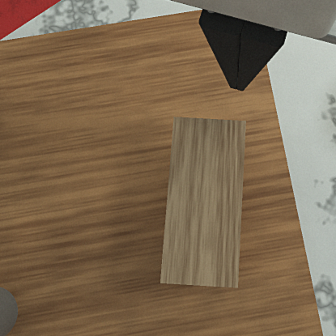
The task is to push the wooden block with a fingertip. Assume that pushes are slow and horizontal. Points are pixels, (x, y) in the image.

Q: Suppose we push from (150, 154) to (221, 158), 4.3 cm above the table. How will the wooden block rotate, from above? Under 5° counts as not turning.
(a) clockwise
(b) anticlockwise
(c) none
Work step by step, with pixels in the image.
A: In the image, it goes mostly right.
The center of mass is at (206, 203).
The push's line passes above the center of mass.
Pushing right, above the center of mass, turns it clockwise.
Answer: a
